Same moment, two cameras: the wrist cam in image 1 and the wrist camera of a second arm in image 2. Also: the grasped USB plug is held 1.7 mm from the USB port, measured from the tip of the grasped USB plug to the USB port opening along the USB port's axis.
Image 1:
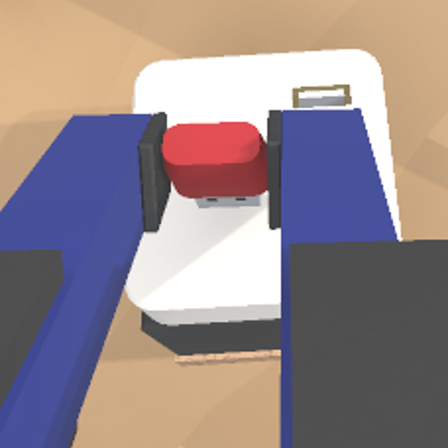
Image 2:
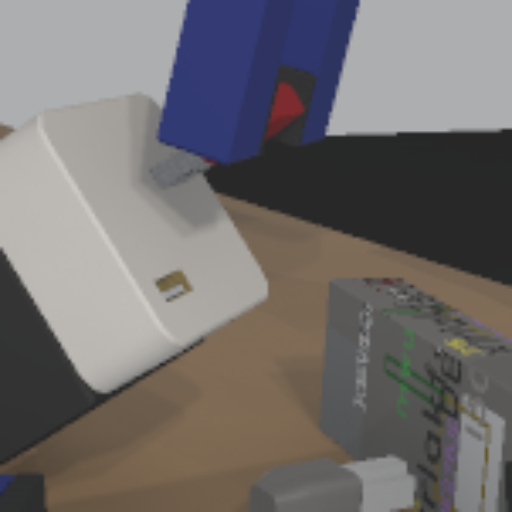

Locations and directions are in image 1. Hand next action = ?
Shift the grasped USB plug 2.08 cm right and 1.87 cm away from the camera. Then push it straight in.
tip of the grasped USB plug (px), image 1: (229, 195)
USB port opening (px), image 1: (321, 96)
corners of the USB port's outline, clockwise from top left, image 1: (291, 87), (350, 83), (352, 105), (292, 108)
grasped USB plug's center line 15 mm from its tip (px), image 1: (221, 171)
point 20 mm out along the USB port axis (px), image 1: (322, 53)
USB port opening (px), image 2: (173, 285)
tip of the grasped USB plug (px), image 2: (167, 177)
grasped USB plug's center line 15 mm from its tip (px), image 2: (224, 138)
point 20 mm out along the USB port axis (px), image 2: (255, 233)
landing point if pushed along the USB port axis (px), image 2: (160, 181)
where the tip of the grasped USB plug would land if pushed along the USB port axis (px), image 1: (230, 198)
